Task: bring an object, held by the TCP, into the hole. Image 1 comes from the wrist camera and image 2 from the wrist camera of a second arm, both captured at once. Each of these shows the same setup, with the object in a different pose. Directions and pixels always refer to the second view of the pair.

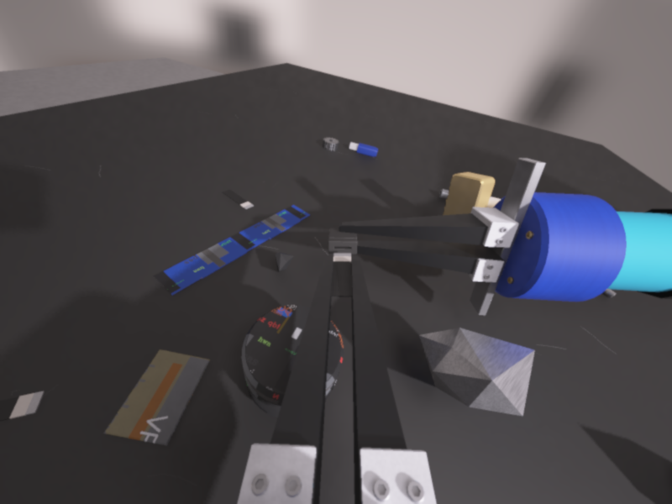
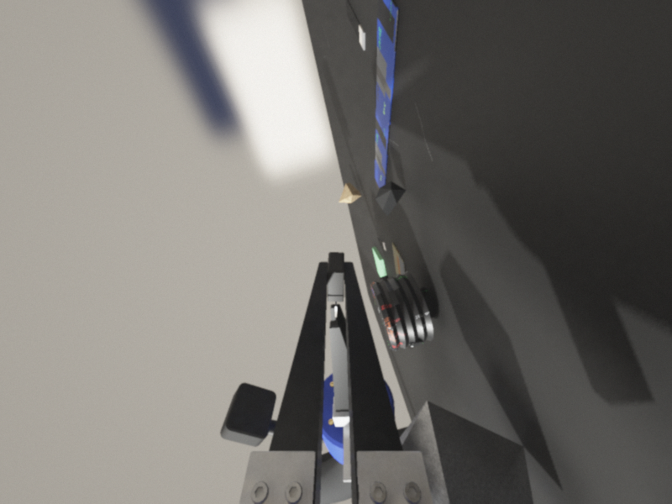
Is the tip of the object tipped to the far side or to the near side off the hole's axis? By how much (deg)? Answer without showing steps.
0.0°

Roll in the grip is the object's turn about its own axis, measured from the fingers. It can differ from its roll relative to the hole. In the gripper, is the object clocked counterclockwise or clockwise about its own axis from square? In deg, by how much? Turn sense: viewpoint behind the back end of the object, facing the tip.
0.0°

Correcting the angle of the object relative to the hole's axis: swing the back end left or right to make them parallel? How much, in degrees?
0.0°

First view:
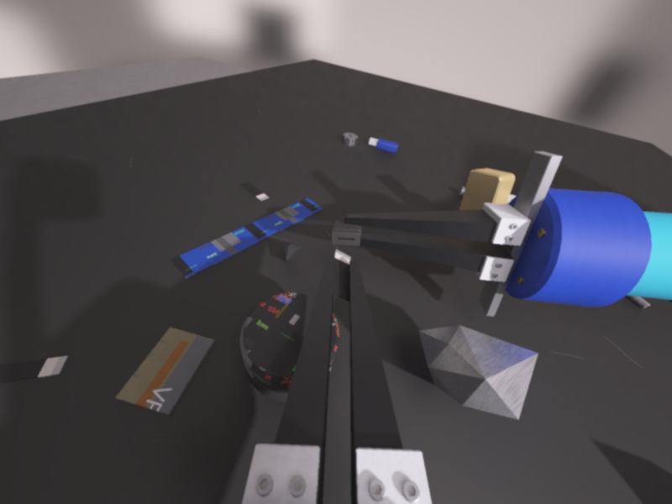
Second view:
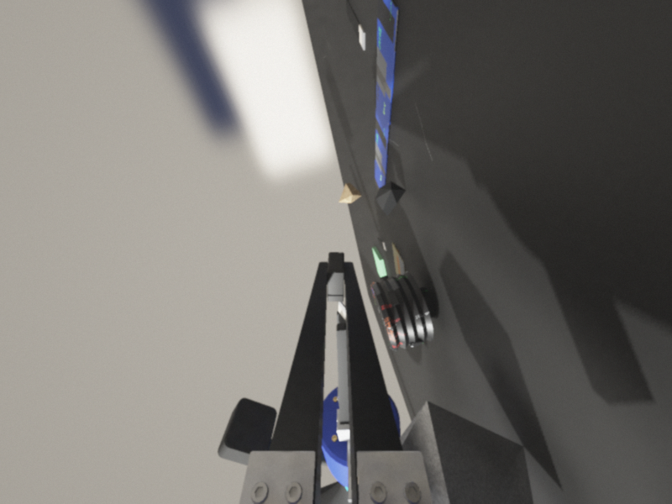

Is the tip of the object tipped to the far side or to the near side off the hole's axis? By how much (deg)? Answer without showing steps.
4.1° to the far side

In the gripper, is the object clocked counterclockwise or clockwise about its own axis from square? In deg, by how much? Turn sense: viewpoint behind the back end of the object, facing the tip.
29.2° clockwise

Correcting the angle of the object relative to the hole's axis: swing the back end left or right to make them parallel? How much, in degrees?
0.0°

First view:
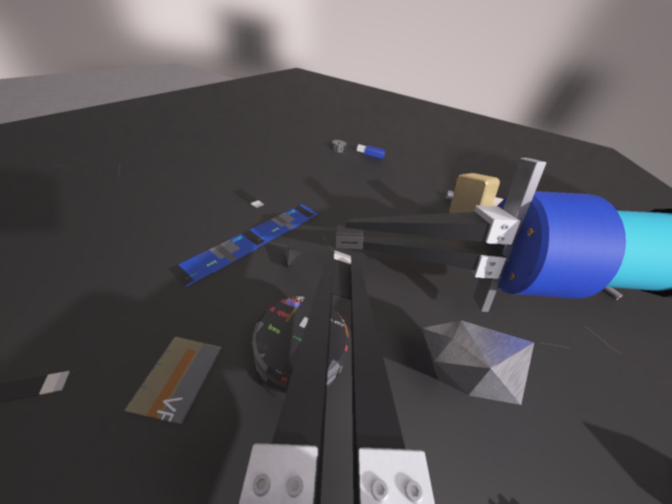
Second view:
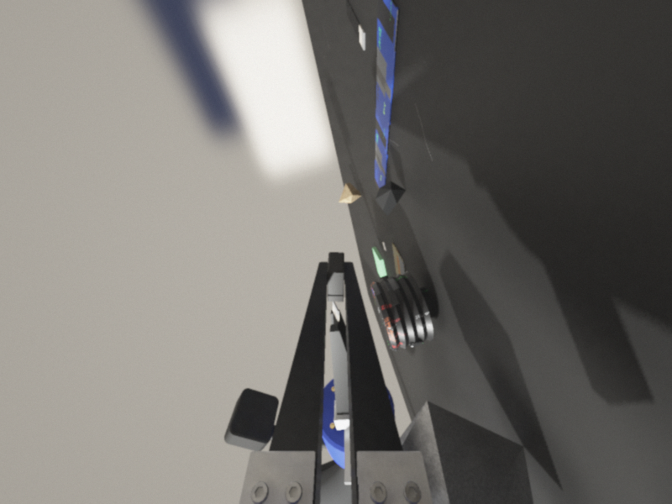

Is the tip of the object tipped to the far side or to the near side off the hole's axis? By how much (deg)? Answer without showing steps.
1.6° to the far side

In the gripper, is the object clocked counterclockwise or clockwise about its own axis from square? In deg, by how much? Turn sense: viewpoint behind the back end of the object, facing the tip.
20.6° clockwise

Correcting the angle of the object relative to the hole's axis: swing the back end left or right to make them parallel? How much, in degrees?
0.6° left

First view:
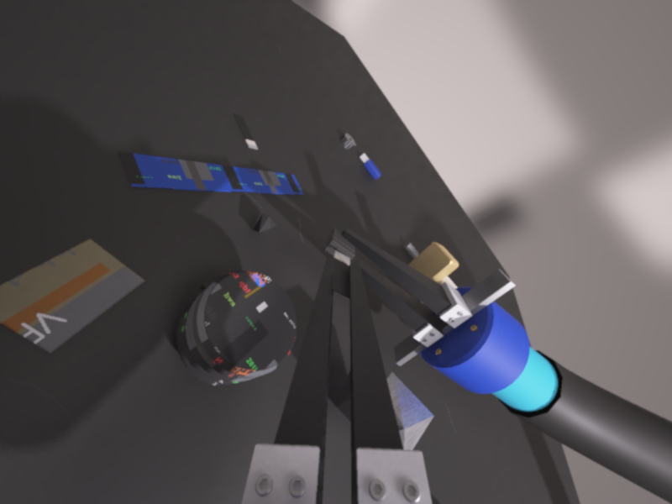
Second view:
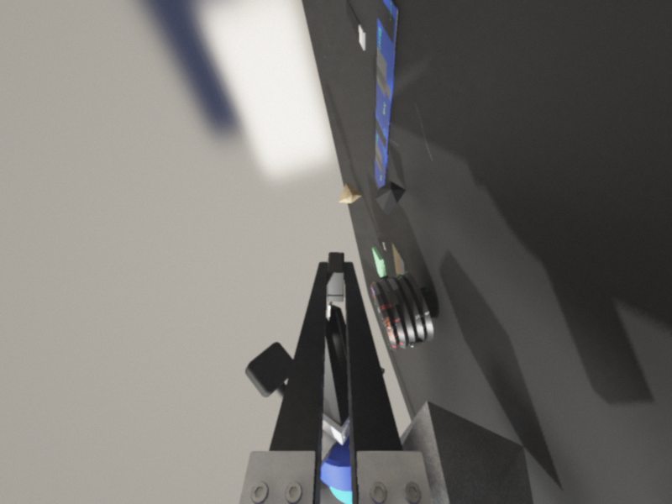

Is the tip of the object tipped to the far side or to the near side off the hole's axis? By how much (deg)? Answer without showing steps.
0.8° to the near side

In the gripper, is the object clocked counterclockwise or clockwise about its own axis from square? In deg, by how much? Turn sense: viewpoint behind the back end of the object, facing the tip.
28.9° clockwise

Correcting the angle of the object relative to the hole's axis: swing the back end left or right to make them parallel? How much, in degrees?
2.8° right

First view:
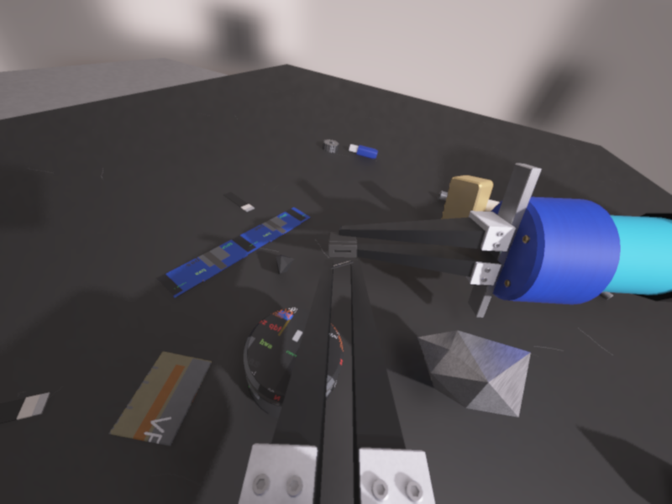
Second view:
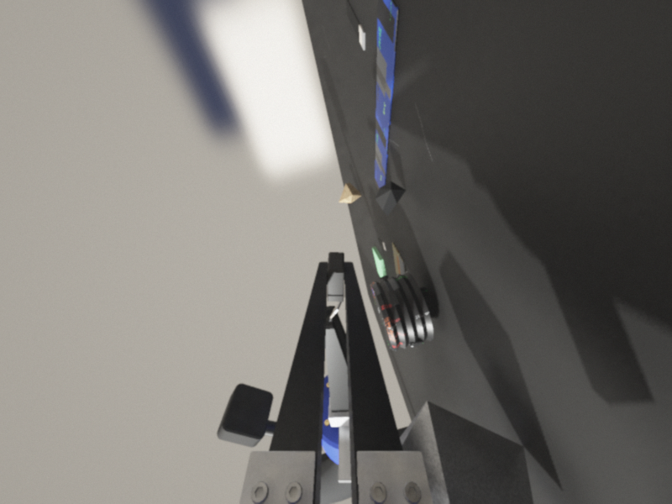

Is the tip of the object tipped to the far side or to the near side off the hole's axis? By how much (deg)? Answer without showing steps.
0.4° to the near side

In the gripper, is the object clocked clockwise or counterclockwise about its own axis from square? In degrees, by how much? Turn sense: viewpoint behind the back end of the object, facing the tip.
17.6° counterclockwise

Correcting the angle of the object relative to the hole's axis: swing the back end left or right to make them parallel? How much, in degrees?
29.6° right

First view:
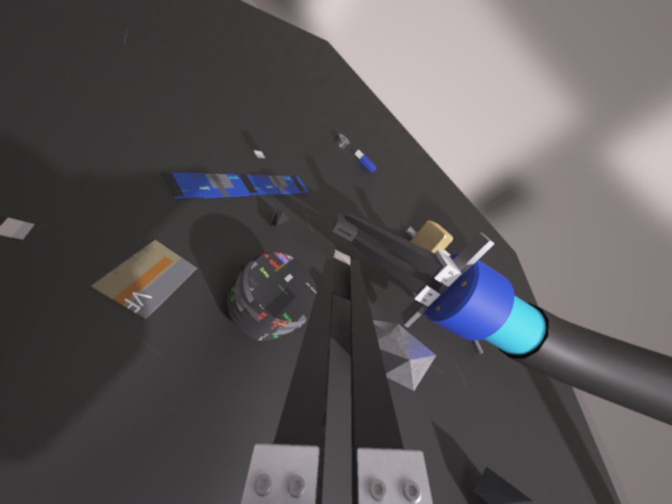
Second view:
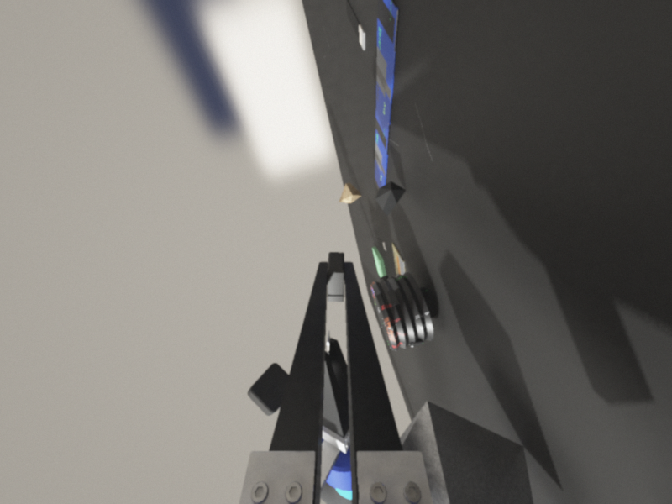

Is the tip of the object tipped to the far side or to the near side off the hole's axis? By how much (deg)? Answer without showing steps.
0.0°

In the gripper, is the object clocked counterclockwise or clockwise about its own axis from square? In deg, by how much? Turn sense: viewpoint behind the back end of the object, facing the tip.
27.8° clockwise

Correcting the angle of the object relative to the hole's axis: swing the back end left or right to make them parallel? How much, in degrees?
0.1° left
